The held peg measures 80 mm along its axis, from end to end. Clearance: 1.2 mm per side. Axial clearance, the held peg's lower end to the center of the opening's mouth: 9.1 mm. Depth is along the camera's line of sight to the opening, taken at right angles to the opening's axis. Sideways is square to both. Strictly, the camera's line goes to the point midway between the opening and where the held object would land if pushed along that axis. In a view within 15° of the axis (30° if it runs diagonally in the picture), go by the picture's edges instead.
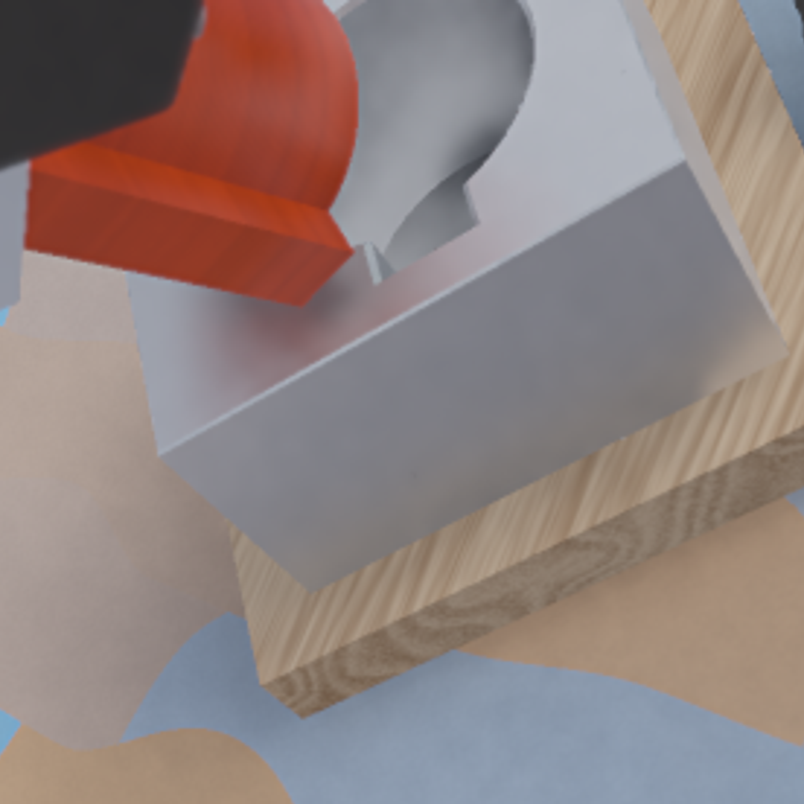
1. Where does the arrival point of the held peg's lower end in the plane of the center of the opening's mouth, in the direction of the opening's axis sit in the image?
(282, 189)
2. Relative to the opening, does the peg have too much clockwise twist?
No.
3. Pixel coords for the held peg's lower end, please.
(235, 131)
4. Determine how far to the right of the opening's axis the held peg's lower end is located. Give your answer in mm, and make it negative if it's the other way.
-12.1
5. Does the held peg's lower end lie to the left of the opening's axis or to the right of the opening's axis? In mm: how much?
Left, 12.1 mm
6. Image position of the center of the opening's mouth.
(382, 105)
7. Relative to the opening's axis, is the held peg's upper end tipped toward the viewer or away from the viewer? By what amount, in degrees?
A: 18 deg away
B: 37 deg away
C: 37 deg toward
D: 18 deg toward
D
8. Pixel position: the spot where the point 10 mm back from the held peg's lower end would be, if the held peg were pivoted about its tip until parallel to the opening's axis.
(179, 63)
